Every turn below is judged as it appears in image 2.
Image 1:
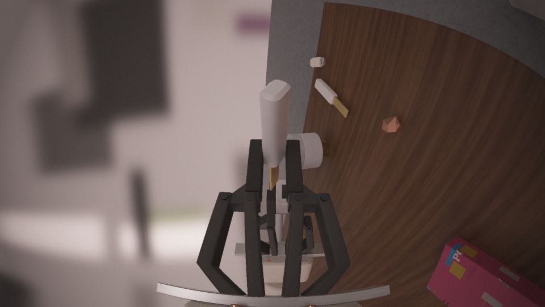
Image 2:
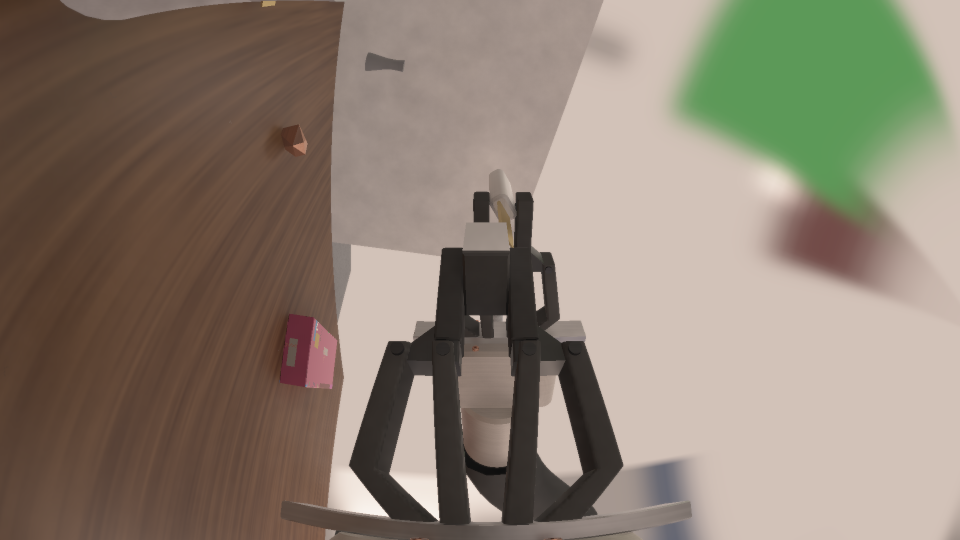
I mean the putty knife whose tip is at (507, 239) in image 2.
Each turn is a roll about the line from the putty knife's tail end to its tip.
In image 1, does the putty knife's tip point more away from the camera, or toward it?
Away
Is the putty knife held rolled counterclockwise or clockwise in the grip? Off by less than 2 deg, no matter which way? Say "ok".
Counterclockwise
